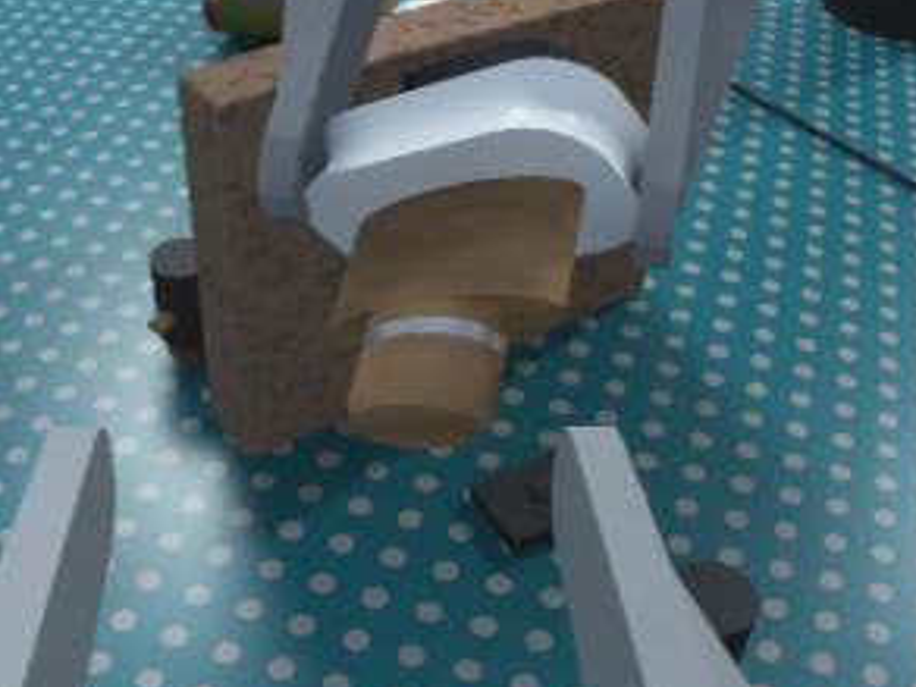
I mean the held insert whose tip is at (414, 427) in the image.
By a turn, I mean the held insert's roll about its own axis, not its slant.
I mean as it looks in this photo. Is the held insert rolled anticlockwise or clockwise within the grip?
Anticlockwise
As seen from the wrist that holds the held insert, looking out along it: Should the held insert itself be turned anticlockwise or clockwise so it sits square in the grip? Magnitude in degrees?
31° anticlockwise
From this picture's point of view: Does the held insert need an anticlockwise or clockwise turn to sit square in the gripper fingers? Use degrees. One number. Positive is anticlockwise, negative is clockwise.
-31
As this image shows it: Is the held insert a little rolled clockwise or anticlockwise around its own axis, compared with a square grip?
Anticlockwise
